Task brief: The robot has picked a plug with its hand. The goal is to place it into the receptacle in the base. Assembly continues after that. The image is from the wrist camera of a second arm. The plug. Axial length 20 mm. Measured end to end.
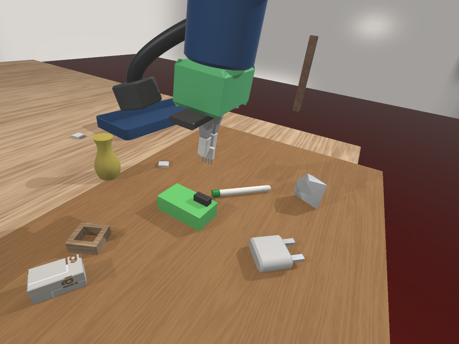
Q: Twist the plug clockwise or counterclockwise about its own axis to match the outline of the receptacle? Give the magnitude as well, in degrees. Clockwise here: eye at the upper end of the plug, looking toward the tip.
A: Hard to tell from this view: somewhere between 36° clockwise and 3° counterclockwise. I'd look again from closer, or from another side.

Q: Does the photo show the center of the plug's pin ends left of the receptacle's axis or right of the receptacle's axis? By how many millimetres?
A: Right, 2.4 mm

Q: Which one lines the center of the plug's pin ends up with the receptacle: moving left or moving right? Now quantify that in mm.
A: Left, 2.4 mm

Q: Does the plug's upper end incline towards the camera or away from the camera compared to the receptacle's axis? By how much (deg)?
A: Can't tell exactly from this view: probably between 4° towards and 25° away. A closer look or another angle would help.

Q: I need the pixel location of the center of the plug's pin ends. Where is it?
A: (206, 163)

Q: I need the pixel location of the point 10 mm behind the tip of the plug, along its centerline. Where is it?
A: (207, 155)

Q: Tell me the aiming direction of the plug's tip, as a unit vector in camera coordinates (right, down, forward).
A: [-0.10, 0.85, 0.52]

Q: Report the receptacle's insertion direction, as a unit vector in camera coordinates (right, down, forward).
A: [-0.10, 0.85, 0.52]

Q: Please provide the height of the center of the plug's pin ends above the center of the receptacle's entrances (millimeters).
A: 41.7 mm

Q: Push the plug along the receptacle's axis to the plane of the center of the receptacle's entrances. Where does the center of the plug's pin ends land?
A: (204, 194)
